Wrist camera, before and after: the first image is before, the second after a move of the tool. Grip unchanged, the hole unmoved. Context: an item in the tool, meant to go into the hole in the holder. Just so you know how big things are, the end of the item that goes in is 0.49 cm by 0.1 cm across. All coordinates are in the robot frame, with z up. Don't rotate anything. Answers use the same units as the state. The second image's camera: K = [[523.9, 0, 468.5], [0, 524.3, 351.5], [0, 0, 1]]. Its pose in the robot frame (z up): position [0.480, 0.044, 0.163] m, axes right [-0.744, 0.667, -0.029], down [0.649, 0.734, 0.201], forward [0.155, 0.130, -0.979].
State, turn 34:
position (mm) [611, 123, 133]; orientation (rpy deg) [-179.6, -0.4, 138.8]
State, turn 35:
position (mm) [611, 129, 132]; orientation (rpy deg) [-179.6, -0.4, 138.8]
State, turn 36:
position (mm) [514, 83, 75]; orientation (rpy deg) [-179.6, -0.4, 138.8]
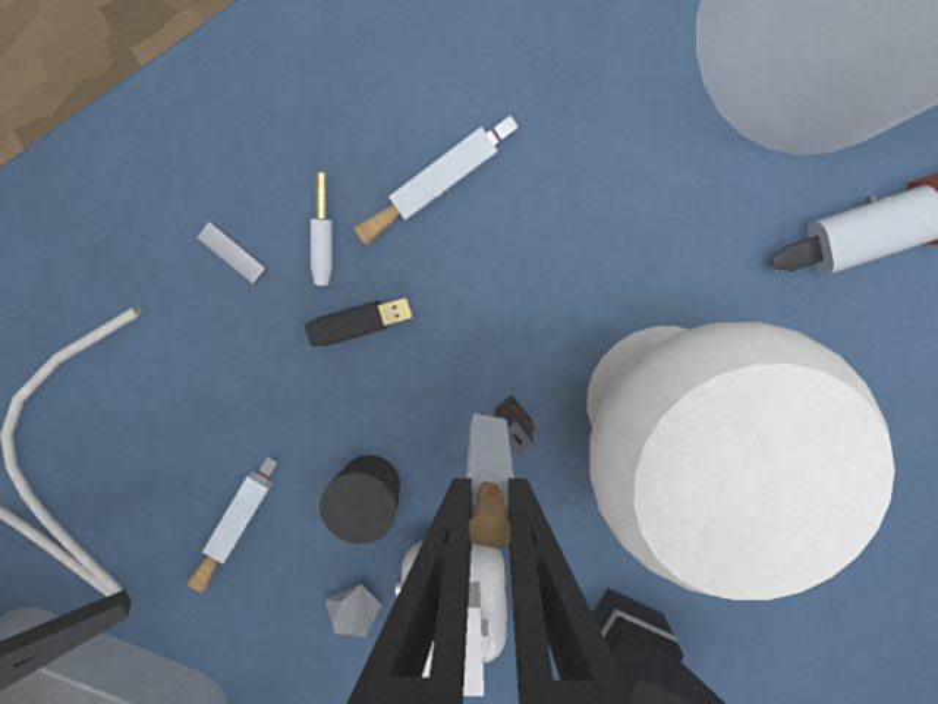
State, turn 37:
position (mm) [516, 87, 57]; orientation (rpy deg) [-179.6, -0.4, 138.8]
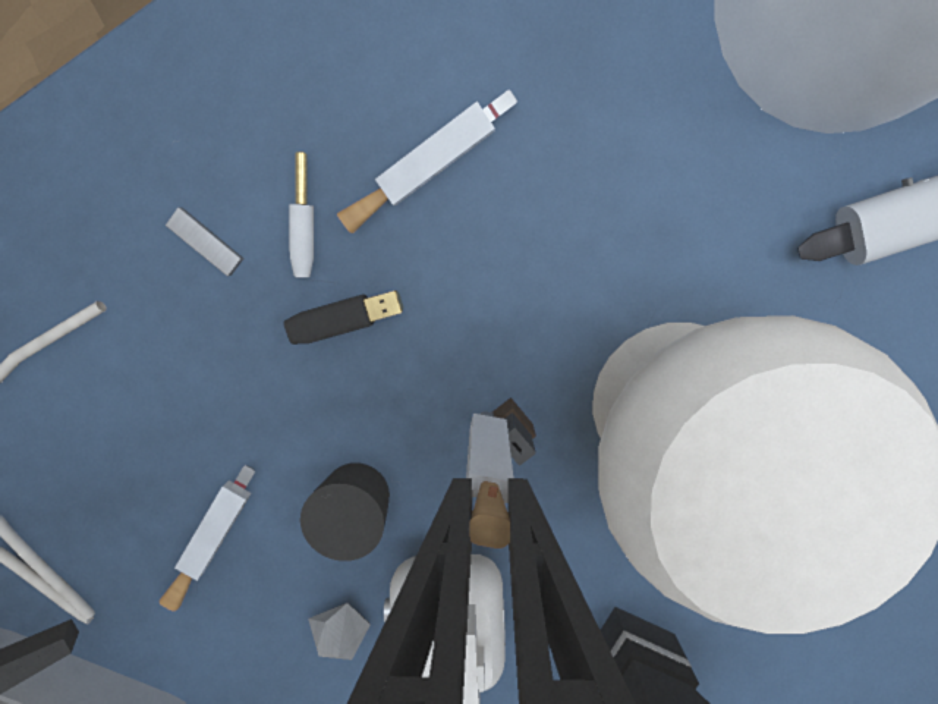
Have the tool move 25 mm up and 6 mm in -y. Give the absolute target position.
[516, 81, 82]

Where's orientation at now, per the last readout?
[-179.6, -0.4, 138.8]

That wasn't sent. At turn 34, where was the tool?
[611, 123, 133]
